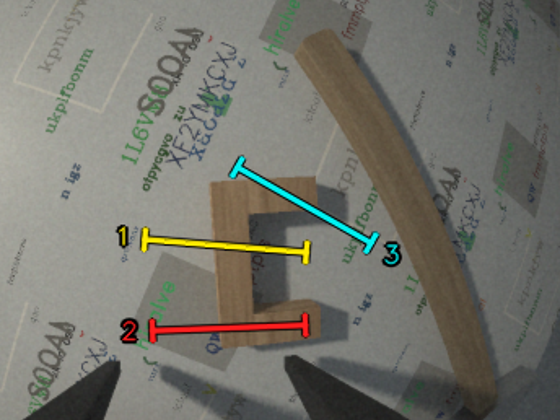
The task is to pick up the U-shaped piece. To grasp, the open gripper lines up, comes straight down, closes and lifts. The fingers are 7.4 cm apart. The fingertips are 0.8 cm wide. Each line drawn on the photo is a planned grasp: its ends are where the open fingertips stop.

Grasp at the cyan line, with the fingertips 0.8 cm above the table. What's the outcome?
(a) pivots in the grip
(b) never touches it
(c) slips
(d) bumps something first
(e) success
c
